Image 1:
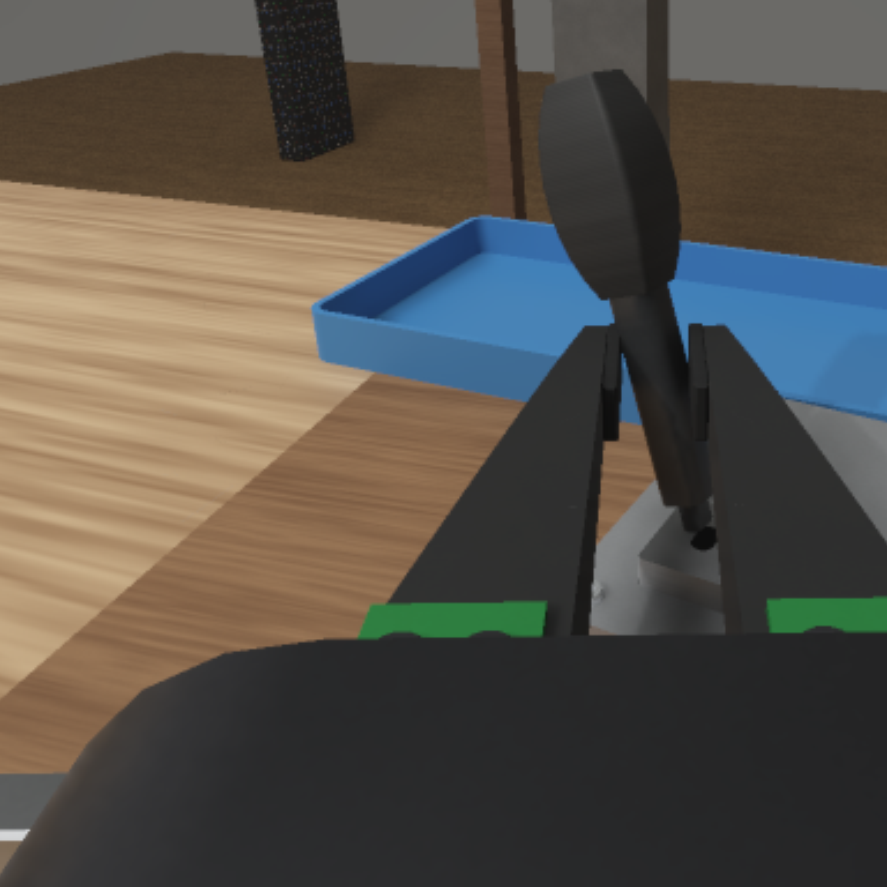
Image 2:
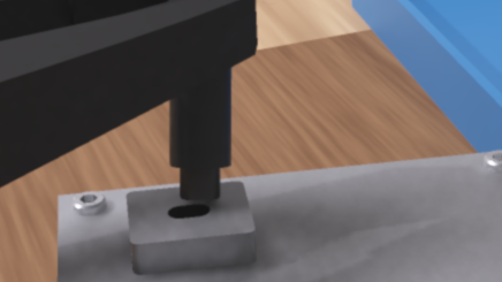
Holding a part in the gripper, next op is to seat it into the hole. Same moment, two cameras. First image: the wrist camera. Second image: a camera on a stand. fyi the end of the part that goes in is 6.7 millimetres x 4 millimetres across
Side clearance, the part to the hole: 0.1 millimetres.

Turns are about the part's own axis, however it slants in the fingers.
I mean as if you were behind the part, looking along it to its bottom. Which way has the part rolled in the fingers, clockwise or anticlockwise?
Clockwise
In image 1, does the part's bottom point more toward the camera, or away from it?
Away
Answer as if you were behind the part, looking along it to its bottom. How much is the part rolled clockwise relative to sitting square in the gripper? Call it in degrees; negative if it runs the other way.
29
